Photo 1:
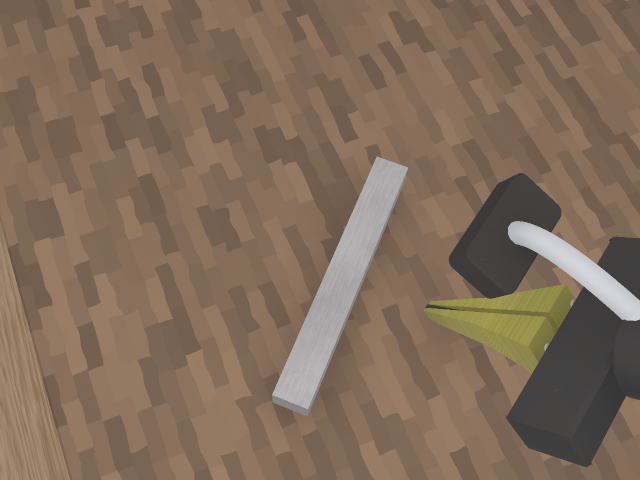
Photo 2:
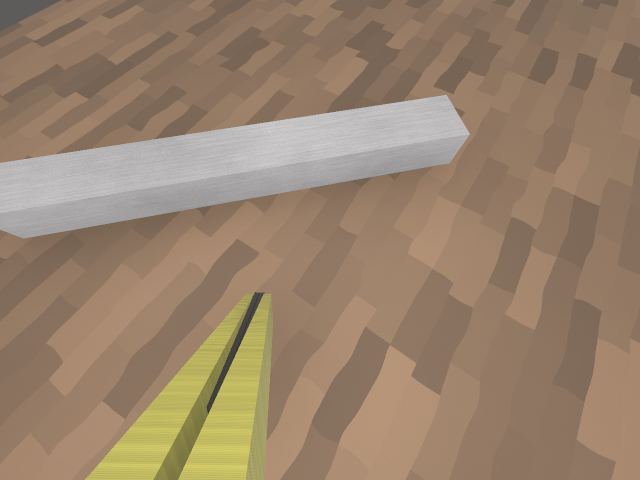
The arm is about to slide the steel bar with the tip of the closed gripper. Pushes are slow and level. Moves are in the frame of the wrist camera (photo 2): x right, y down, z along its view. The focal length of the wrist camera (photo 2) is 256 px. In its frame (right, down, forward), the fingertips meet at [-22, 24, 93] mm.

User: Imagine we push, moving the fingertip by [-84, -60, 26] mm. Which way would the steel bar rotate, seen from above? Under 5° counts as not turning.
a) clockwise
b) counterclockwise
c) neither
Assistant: a

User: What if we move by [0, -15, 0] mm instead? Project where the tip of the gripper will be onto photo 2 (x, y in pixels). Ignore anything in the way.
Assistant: [260, 264]

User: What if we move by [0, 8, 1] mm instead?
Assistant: [261, 324]

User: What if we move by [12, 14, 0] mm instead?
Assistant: [293, 343]

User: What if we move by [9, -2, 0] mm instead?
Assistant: [286, 299]
